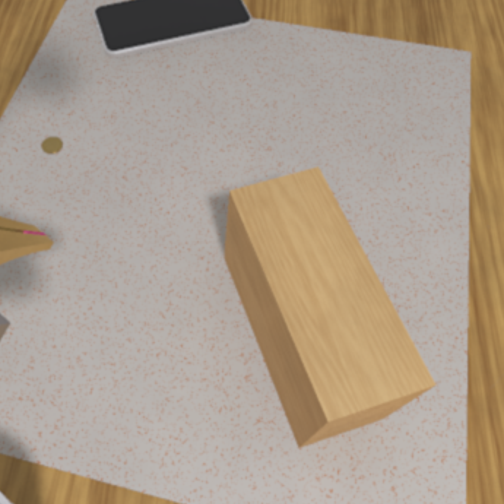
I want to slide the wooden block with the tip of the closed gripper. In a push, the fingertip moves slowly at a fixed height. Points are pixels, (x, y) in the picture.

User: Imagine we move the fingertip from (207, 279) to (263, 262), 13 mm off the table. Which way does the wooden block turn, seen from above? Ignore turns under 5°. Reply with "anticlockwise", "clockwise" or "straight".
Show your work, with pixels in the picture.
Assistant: In the picture, it goes mostly right.
The center of mass is at (308, 308). Projected to the push's height, it's at (300, 326).
The push's line passes above the center of mass.
Pushing right, above the center of mass, turns it clockwise.
Answer: clockwise
